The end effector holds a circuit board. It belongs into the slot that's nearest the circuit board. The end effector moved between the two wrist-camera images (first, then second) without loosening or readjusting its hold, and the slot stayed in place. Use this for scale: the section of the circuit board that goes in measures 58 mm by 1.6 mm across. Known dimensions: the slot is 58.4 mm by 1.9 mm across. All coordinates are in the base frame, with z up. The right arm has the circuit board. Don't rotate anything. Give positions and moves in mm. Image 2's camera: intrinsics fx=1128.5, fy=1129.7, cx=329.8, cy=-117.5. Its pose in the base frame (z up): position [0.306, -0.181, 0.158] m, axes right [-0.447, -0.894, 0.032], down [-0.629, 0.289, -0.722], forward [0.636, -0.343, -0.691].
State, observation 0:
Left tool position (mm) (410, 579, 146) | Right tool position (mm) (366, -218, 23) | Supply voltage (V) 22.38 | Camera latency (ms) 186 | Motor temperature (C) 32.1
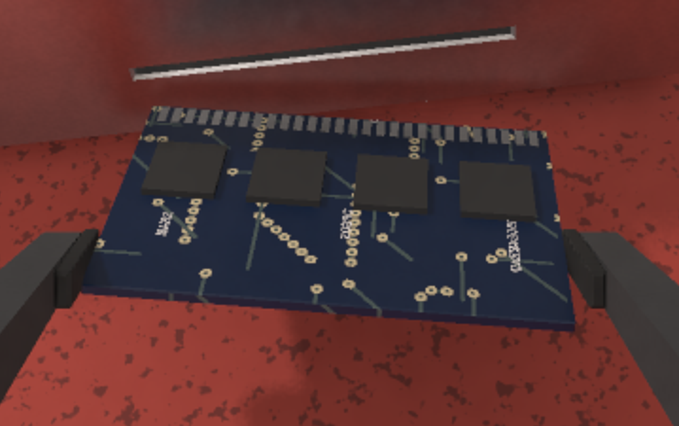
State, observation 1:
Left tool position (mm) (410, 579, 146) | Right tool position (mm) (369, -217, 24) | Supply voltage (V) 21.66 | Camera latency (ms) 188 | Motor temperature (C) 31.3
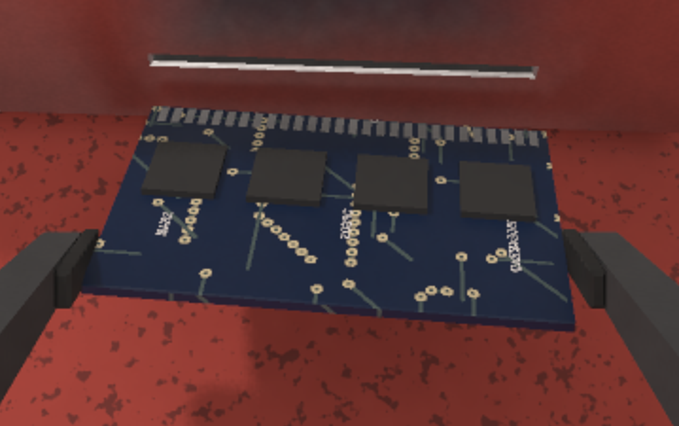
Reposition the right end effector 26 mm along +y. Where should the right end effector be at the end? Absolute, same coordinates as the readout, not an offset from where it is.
(369, -191, 24)
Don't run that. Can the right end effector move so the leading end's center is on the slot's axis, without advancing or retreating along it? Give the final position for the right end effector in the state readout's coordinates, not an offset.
(369, -216, 25)
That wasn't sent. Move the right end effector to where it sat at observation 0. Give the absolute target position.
(366, -218, 23)
